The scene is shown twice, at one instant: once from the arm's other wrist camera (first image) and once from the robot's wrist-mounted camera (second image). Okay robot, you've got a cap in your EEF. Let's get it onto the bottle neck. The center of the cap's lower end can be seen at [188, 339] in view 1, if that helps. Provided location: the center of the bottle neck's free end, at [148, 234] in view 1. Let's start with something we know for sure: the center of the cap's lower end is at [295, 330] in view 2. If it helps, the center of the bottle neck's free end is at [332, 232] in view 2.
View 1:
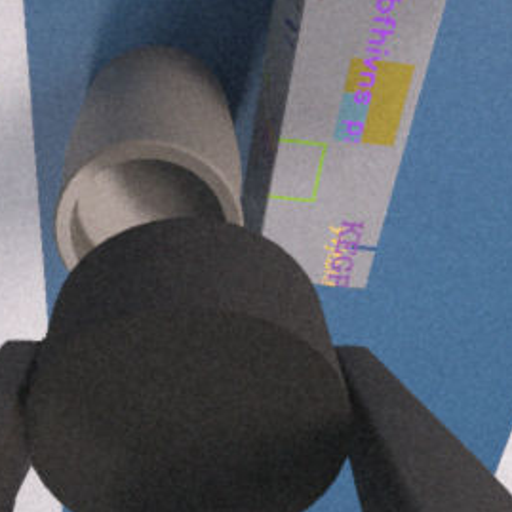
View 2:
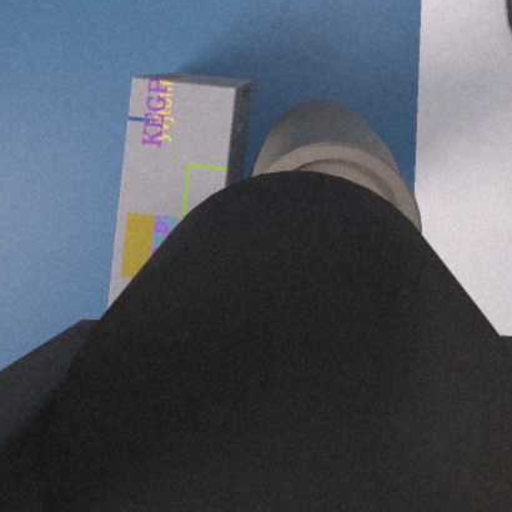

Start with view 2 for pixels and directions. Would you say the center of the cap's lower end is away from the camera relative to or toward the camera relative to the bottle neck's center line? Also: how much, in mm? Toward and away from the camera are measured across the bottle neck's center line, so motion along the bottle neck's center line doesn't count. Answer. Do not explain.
toward, 1.6 mm
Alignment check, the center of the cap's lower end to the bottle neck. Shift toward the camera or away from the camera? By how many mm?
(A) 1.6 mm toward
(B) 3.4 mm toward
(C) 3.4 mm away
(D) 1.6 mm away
D
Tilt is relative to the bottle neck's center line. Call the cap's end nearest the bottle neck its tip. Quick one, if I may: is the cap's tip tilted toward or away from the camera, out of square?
Away
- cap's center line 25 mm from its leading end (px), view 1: [188, 423]
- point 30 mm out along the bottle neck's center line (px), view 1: [144, 291]
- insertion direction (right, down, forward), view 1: [-0.02, -0.54, 0.84]
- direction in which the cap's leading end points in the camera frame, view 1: [-0.01, -0.57, 0.82]
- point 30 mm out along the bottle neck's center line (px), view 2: [341, 285]
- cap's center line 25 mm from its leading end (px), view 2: [294, 446]
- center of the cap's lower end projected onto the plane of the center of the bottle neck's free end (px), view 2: [298, 228]
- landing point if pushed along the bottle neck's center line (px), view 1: [185, 237]
